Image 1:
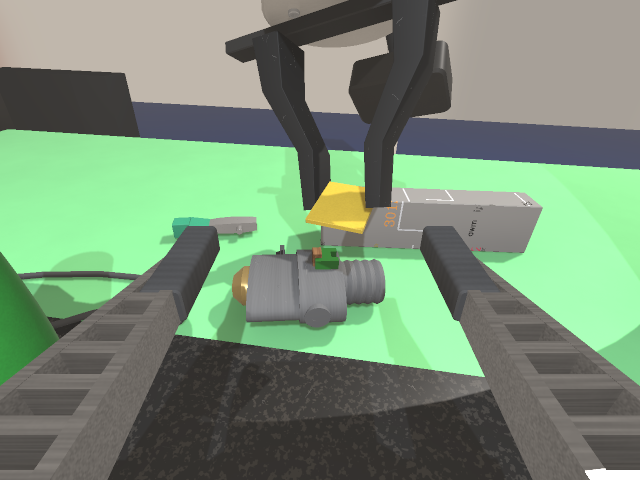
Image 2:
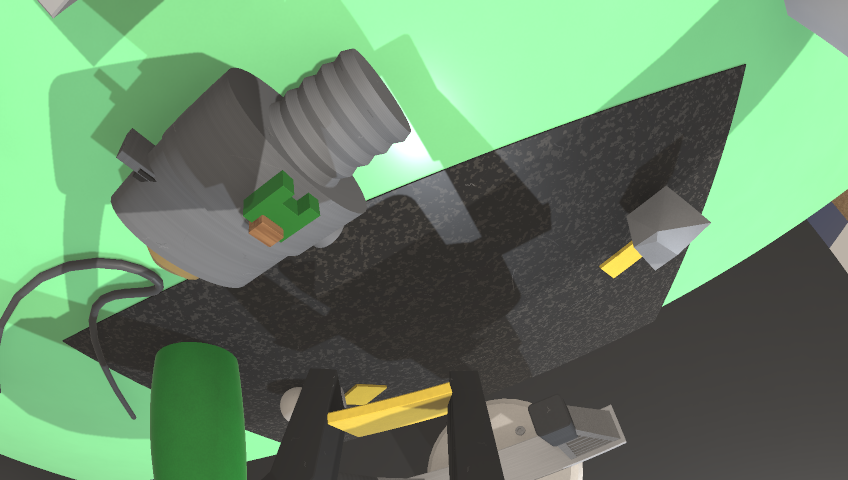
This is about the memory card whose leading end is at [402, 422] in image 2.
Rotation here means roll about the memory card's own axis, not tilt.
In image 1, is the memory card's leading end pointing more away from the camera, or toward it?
Toward
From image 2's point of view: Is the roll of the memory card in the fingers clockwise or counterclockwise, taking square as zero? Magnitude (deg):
15.6° counterclockwise
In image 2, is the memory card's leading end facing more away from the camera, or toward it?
Away
